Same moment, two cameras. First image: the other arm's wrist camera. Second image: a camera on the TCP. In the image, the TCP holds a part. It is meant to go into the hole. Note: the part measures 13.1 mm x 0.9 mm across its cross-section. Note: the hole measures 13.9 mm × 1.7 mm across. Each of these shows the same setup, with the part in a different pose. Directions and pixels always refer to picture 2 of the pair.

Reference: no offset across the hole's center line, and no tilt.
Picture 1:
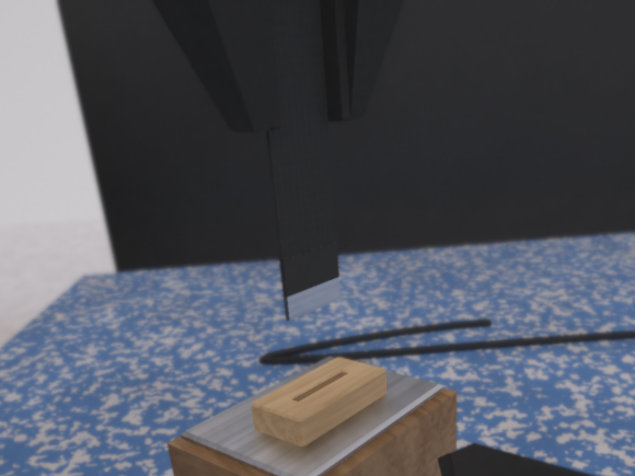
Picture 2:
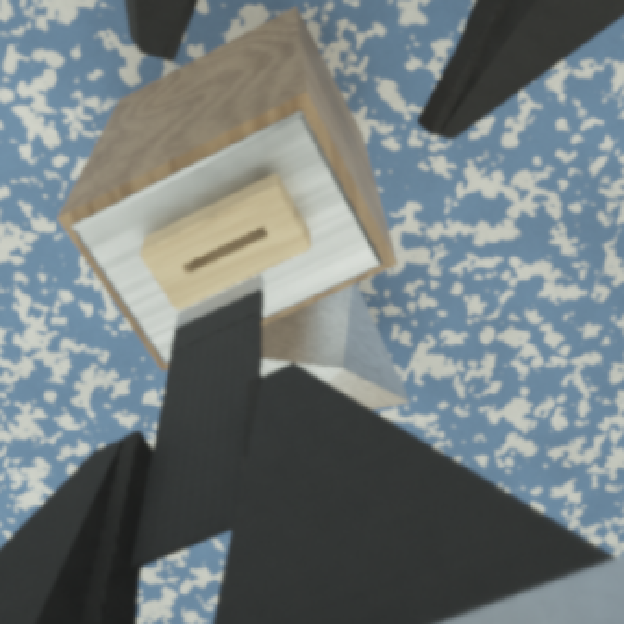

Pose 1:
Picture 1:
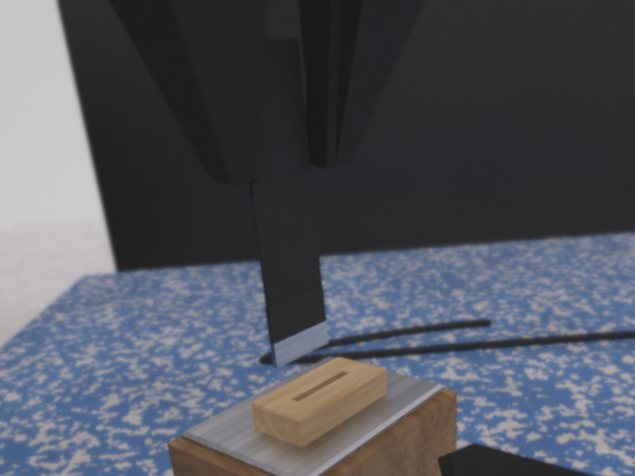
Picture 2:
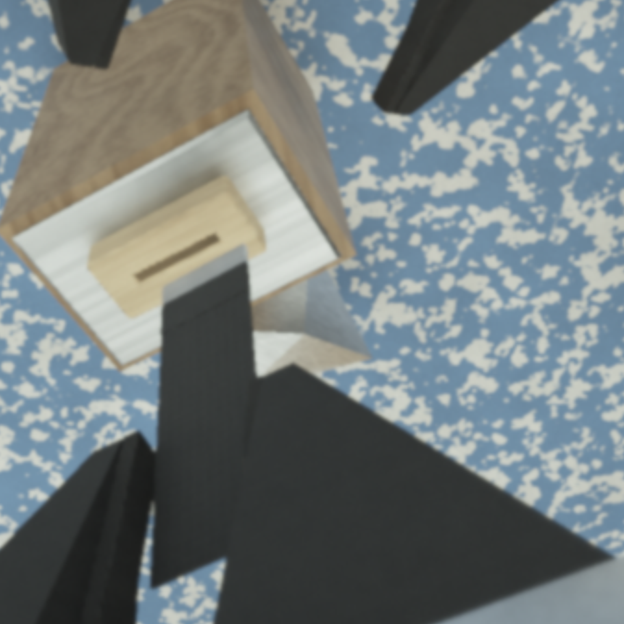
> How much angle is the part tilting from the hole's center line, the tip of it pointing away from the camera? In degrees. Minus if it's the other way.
-2

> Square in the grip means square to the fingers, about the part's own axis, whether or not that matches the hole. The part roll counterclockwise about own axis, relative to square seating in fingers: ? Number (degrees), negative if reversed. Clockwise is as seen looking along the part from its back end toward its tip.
4

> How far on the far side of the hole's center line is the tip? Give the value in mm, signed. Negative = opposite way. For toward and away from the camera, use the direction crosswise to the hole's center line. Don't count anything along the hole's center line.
-4.1

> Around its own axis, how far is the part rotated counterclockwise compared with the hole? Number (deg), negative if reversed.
2

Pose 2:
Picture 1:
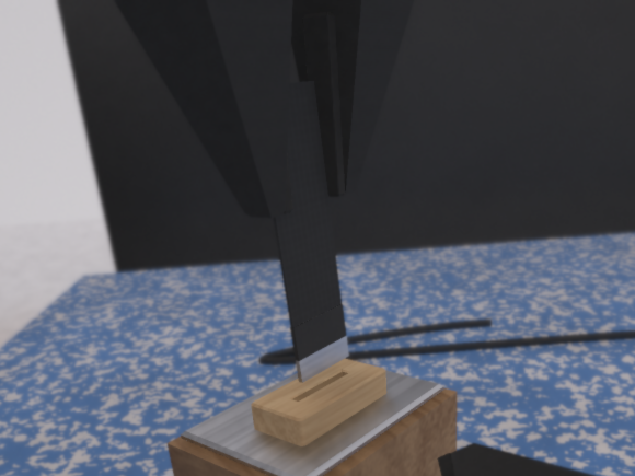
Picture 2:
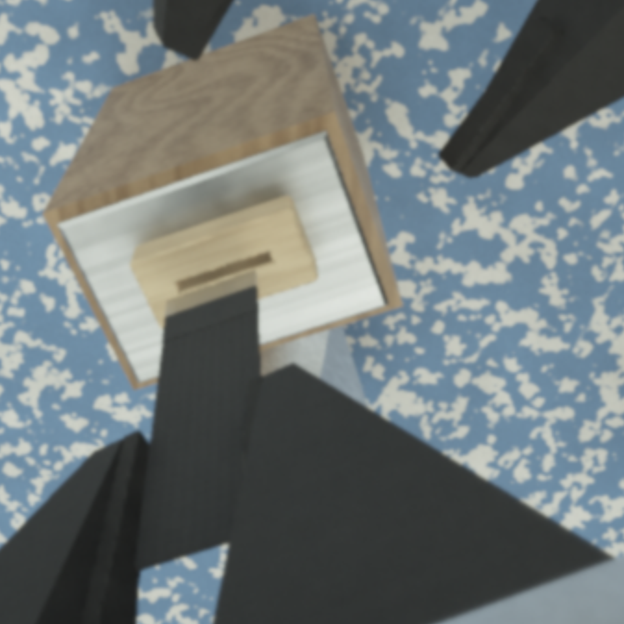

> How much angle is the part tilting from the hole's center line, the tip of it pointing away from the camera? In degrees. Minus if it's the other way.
-2

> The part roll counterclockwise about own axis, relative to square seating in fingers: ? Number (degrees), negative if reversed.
-7

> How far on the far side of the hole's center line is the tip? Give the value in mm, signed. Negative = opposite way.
1.3

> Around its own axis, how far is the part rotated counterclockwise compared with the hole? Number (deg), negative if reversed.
1

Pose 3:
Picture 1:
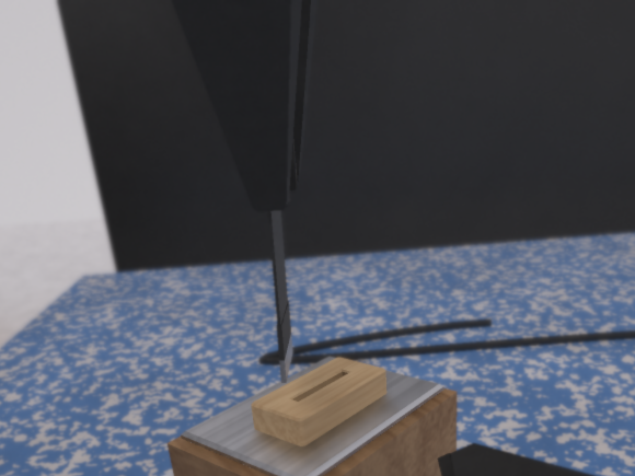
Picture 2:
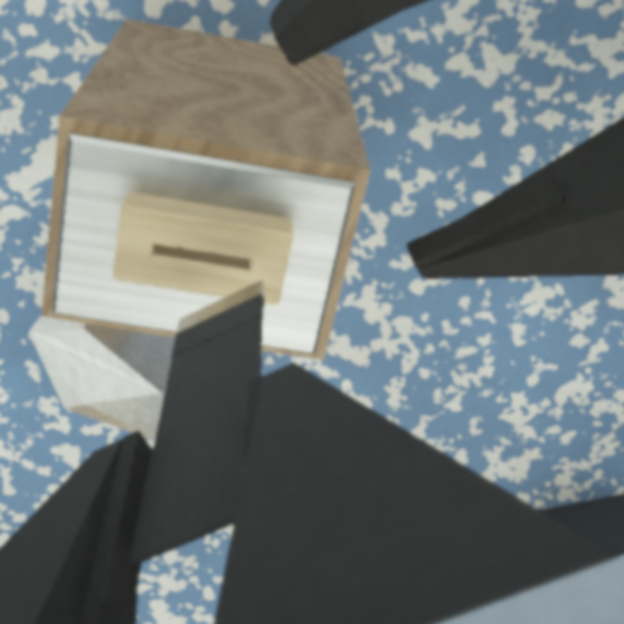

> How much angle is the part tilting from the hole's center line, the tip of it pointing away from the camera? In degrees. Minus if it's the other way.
2

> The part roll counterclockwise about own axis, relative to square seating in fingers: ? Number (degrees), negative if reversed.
0

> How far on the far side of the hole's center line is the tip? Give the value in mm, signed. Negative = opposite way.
4.4

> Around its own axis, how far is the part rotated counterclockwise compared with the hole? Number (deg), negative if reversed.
38
